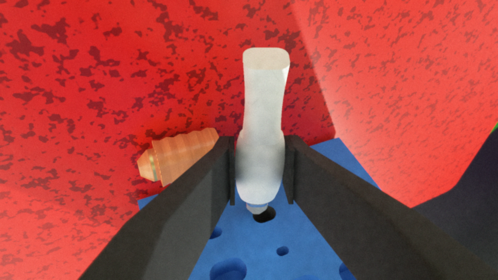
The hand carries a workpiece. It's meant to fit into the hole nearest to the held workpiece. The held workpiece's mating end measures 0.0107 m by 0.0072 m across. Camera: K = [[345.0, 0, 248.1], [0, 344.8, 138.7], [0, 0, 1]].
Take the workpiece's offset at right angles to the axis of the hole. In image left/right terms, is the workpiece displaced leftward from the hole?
Yes
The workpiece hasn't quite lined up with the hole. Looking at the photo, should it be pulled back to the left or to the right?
It should be pulled back to the right.
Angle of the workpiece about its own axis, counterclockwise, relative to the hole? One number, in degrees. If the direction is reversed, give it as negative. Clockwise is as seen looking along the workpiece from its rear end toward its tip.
-20.6
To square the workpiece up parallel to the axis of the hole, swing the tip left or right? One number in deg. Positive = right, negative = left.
+0.6
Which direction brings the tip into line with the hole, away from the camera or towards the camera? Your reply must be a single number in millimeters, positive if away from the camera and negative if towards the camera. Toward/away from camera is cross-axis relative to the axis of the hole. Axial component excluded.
-1.4
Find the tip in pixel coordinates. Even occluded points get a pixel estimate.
(256,211)
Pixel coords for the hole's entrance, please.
(264,214)
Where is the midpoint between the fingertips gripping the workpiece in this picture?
(258,159)
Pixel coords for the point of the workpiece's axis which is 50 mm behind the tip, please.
(260,146)
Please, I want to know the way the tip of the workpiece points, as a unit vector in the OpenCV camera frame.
[-0.02, 0.68, 0.74]
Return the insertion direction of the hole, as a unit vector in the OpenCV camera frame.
[-0.01, 0.68, 0.73]
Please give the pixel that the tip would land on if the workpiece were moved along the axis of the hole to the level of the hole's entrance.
(256,211)
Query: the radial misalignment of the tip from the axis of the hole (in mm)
4.3 mm
